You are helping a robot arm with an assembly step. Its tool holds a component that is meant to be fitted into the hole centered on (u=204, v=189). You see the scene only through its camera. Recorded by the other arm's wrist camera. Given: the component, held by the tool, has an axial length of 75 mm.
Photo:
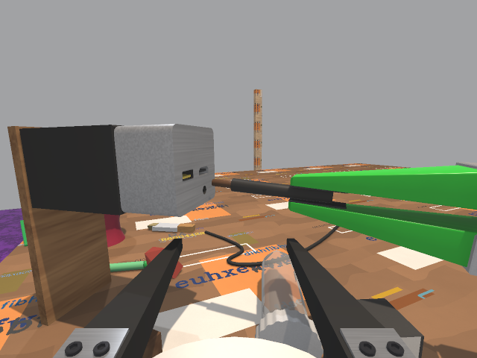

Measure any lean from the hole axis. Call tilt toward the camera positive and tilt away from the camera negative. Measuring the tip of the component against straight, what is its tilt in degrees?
-5°
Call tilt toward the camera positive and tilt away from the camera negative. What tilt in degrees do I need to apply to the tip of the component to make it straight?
+5°
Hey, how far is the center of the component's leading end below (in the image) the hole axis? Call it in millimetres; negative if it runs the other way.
-5
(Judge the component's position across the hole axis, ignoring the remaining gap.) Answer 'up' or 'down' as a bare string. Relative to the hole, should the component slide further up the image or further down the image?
down
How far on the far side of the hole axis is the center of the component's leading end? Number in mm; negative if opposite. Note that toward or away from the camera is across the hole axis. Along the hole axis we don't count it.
7
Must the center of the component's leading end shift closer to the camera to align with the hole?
yes
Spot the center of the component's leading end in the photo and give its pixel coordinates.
x=213, y=182
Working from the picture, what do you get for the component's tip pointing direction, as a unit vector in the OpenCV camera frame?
[-0.92, -0.11, 0.37]
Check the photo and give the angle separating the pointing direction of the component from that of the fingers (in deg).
0 deg
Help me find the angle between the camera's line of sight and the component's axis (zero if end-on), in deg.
63 deg
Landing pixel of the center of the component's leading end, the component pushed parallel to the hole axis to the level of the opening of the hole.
x=208, y=182
